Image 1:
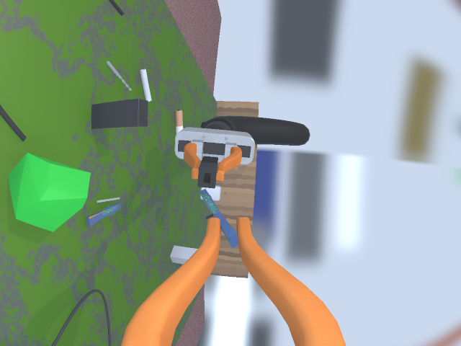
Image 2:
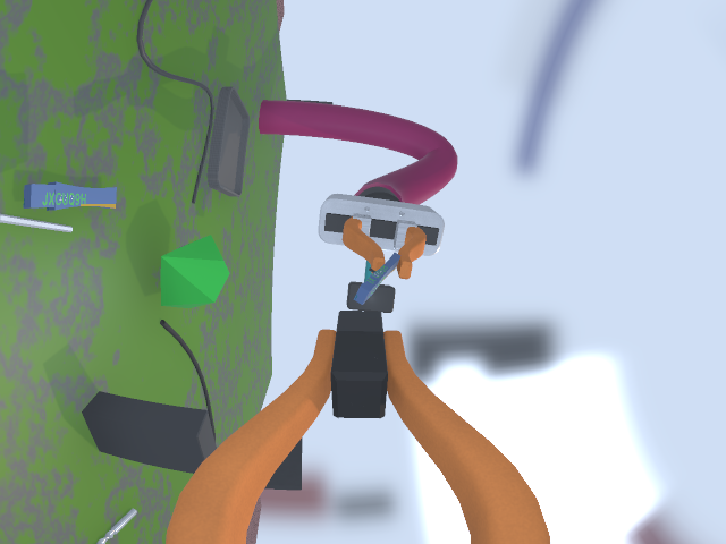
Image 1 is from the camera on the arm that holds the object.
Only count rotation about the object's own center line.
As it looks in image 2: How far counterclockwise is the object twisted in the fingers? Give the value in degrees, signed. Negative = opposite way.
-17.7
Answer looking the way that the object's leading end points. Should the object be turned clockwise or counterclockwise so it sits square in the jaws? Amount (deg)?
clockwise, 17.7°
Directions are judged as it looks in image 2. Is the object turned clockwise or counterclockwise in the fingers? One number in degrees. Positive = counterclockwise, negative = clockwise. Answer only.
-17.7
